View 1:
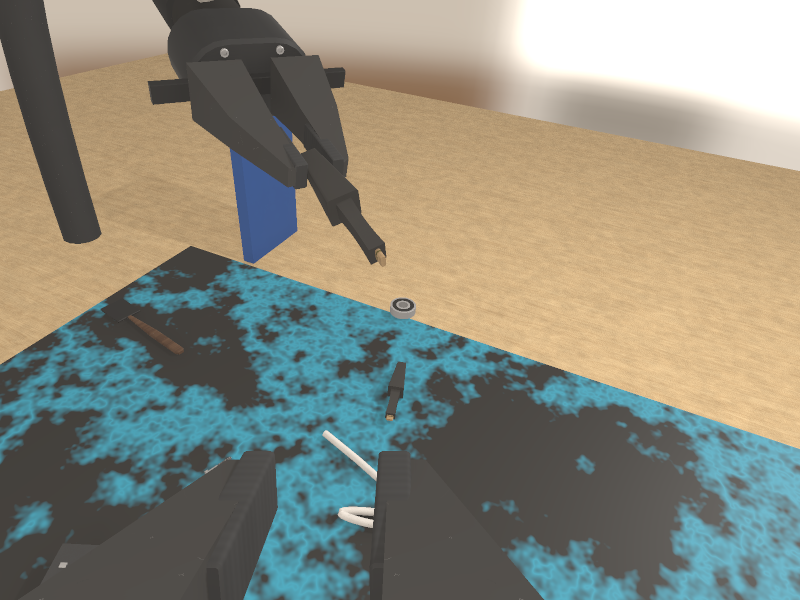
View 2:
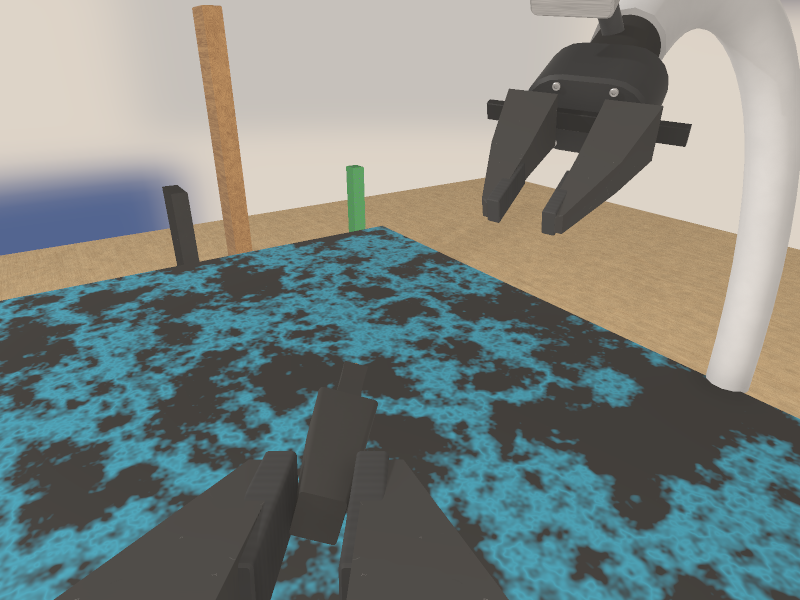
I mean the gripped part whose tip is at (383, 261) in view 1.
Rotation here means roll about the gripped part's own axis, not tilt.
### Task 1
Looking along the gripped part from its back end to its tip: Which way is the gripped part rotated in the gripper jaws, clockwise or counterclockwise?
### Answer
clockwise
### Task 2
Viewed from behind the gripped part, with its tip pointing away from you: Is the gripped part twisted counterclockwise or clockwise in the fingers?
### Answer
clockwise
